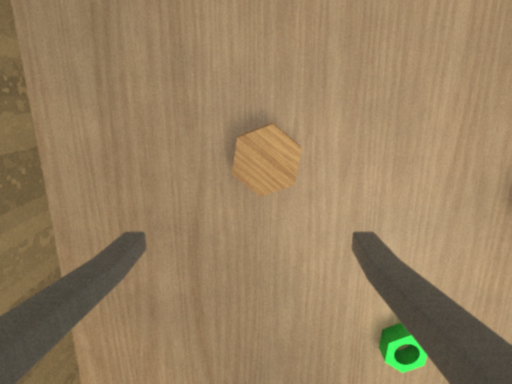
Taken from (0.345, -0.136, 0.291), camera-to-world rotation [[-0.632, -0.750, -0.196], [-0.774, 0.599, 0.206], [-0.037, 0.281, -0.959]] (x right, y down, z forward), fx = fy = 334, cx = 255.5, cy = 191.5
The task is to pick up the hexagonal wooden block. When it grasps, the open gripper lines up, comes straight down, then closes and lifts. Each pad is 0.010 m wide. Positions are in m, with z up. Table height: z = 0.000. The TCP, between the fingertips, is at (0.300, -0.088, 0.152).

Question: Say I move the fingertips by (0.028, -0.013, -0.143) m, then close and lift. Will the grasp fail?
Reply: Yes
